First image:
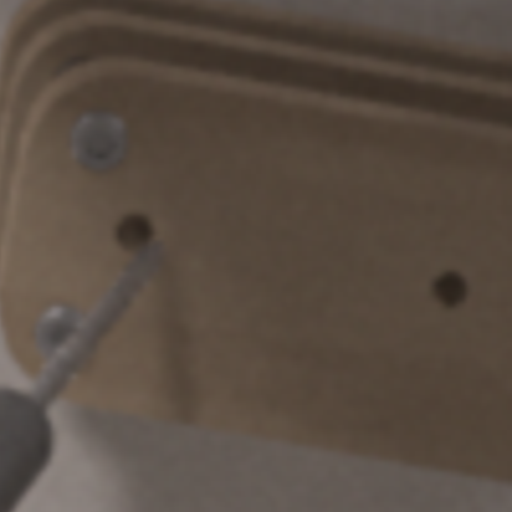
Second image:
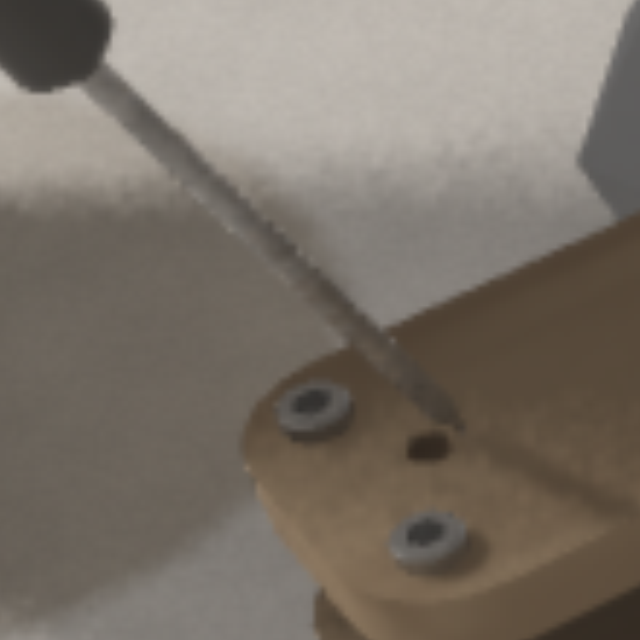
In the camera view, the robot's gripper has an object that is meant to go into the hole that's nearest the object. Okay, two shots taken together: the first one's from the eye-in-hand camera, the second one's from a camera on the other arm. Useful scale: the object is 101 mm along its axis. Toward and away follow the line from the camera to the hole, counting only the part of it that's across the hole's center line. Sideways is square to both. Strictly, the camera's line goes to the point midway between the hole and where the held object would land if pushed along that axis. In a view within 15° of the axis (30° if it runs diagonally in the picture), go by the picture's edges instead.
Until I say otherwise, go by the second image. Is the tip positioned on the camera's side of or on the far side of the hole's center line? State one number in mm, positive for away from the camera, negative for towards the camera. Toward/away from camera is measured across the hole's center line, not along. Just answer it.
0
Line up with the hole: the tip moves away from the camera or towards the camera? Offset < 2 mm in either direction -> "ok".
ok
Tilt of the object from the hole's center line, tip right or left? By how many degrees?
right, 19 degrees
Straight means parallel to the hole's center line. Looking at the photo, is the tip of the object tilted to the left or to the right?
To the right.
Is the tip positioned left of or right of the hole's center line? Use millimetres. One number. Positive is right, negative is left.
2
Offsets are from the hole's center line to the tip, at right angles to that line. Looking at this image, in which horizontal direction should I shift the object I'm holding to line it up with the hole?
To the left.
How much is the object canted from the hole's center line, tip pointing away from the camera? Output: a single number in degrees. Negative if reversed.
10
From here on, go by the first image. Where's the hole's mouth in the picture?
(135, 232)
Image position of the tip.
(163, 242)
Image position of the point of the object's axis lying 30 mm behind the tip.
(51, 382)
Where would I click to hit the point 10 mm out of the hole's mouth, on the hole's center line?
(149, 276)
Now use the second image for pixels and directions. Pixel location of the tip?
(464, 430)
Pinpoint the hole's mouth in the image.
(429, 446)
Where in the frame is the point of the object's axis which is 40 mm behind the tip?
(54, 37)
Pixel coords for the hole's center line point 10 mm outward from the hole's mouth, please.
(383, 318)
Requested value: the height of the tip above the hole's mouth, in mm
0 mm
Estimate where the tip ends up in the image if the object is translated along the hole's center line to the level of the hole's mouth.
(465, 433)
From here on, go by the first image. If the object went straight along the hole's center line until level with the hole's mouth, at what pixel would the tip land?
(162, 241)
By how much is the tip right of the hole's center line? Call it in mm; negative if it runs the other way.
2
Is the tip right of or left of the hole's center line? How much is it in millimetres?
right, 2 mm
